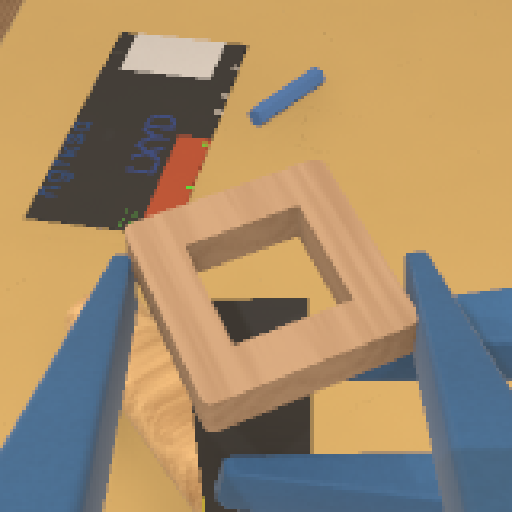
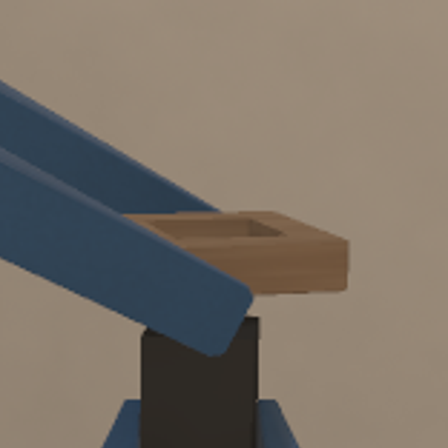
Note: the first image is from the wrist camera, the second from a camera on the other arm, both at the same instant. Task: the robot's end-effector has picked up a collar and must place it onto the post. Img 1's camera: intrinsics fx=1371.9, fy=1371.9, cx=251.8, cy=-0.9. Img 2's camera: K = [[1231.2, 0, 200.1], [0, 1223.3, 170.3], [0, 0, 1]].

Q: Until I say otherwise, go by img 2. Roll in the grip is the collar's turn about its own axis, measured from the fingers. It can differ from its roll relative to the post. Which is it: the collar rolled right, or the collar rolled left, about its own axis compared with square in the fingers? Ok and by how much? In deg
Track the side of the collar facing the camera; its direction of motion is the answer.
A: Right, 24 degrees

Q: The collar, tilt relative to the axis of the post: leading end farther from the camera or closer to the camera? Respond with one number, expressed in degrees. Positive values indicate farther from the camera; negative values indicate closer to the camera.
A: 1

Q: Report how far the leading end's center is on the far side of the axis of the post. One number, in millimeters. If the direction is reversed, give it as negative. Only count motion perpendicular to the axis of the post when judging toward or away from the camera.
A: -2.0

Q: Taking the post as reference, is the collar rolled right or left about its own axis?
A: Right
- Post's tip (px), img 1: (251, 347)
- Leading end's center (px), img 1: (267, 303)
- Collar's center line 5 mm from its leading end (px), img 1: (267, 274)
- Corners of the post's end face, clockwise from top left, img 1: (195, 299), (308, 297), (311, 398), (191, 400)
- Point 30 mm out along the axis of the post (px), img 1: (241, 168)
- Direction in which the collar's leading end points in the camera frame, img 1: [0.02, 0.73, 0.68]
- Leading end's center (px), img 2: (213, 275)
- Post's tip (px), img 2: (202, 325)
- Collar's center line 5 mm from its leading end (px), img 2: (214, 232)
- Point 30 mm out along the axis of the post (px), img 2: (207, 67)
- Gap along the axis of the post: 6.4 mm
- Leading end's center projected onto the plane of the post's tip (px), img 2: (212, 329)
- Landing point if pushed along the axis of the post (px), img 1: (269, 336)
